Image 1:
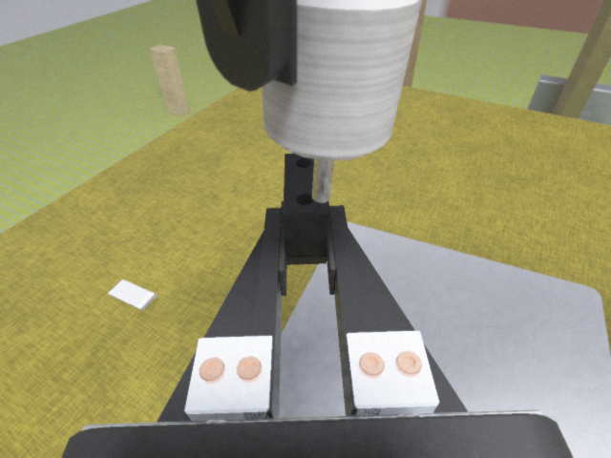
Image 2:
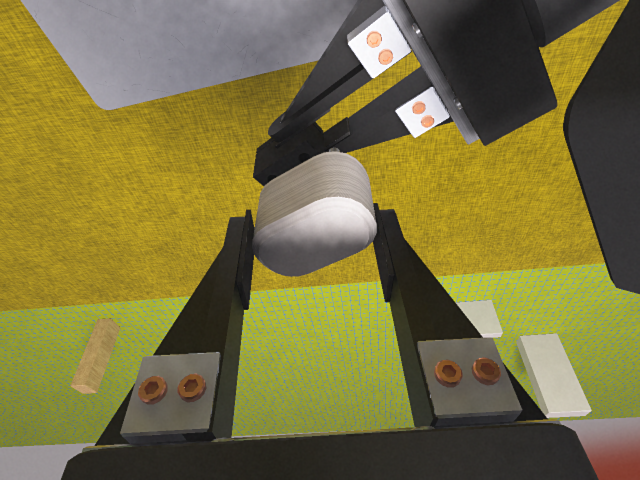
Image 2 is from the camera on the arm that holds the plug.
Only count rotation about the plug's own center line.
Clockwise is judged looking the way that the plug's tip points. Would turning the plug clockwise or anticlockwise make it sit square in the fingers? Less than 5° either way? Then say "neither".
Clockwise
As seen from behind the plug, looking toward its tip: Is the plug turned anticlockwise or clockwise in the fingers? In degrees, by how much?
31.1° anticlockwise
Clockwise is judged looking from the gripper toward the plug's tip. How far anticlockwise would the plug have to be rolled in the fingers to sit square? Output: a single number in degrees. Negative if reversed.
-31.1
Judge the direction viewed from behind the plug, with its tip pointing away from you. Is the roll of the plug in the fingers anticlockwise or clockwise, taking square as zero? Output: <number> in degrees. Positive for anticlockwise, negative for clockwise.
31.1
